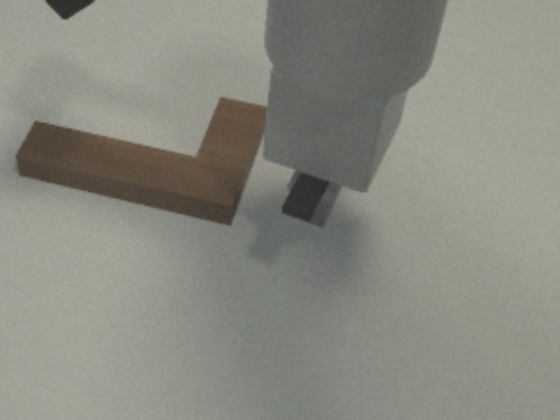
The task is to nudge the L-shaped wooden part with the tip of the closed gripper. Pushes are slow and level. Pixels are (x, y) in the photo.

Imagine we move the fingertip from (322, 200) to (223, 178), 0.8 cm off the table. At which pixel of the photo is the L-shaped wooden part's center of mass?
(159, 163)

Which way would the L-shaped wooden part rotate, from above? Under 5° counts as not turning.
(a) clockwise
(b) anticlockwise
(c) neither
c
